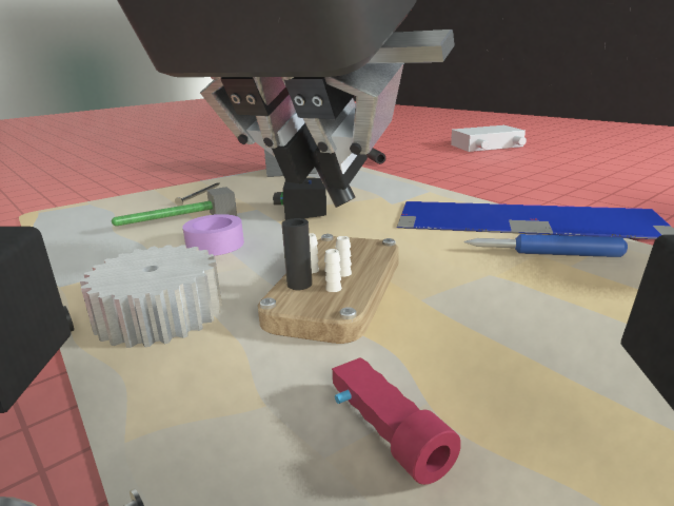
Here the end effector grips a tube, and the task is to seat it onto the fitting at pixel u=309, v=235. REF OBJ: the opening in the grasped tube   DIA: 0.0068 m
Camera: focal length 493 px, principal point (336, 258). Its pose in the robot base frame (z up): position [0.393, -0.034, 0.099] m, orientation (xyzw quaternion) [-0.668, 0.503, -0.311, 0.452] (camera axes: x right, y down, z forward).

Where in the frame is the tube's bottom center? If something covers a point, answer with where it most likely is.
(345, 202)

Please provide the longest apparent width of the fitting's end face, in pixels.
12 px

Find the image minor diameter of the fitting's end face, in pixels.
4 px

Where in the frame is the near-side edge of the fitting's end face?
(309, 237)

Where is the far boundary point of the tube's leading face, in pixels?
(346, 202)

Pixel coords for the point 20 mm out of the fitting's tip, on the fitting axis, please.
(306, 189)

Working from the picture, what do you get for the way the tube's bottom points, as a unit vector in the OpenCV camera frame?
[0.46, 0.89, 0.09]

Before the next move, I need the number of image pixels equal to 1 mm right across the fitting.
2.4

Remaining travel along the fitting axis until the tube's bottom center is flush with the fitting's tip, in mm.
6.3 mm

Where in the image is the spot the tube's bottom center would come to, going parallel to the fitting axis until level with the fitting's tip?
(346, 215)

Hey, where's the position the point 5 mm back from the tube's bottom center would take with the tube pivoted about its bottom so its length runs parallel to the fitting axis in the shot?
(345, 192)

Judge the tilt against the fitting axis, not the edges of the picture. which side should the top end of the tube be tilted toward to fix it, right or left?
right

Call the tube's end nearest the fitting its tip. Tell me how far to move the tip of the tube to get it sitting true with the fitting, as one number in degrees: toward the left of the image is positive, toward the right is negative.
25°

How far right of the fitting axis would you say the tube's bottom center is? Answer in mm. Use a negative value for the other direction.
16.5

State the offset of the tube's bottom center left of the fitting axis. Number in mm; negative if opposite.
-16.5

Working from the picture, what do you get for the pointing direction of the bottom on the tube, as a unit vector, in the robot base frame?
[-0.13, -0.49, -0.86]

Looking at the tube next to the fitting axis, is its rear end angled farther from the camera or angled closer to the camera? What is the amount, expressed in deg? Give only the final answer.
Farther, 18 degrees

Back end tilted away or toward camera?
away

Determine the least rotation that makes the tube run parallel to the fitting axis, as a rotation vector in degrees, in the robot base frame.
[29, -8, 0]

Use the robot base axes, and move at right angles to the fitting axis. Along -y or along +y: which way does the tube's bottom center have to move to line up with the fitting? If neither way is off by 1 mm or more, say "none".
+y

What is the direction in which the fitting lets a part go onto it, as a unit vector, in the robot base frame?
[0.00, 0.00, -1.00]

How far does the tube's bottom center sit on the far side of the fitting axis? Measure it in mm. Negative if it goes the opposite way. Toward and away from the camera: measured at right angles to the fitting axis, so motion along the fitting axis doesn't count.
23.5

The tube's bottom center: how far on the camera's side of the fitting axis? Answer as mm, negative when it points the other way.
-23.5

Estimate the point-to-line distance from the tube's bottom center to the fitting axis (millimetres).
28.7 mm
